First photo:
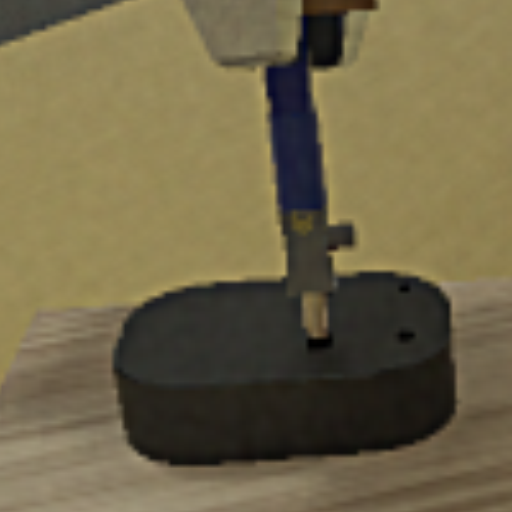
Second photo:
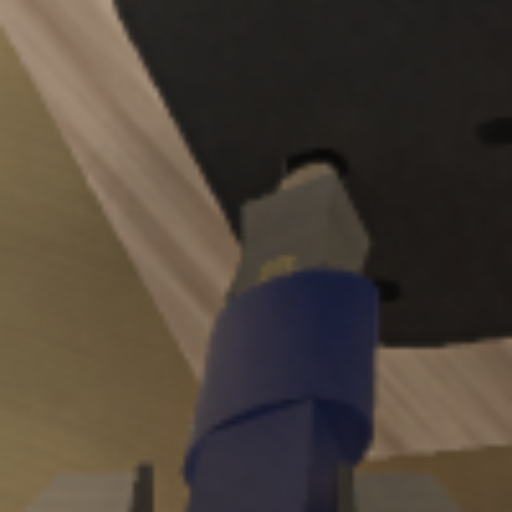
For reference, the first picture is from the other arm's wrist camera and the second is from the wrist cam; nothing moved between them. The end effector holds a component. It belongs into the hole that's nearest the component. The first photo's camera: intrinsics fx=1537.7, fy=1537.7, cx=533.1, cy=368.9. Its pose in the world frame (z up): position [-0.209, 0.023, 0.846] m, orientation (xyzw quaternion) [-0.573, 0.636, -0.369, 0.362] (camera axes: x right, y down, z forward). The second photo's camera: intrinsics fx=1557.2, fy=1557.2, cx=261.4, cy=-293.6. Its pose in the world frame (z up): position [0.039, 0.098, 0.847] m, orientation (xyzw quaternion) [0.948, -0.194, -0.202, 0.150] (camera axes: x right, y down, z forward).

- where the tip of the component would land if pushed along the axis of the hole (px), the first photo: (318, 342)
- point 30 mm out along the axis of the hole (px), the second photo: (168, 480)
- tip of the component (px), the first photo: (318, 336)
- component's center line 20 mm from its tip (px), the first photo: (301, 187)

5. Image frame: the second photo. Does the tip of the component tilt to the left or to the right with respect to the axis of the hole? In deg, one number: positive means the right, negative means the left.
-10

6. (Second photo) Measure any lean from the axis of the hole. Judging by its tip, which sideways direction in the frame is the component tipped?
Left
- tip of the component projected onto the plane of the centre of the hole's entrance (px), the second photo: (315, 169)
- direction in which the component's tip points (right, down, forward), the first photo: [0.08, 0.97, 0.21]

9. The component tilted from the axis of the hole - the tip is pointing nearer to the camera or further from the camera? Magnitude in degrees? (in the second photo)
12° further
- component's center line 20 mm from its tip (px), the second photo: (291, 344)
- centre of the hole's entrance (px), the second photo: (316, 169)
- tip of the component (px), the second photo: (312, 176)
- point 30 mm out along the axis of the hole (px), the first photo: (294, 129)

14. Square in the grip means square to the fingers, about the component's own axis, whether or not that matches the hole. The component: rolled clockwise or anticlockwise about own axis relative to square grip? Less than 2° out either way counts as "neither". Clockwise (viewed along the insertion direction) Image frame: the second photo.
anticlockwise
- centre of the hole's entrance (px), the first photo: (319, 341)
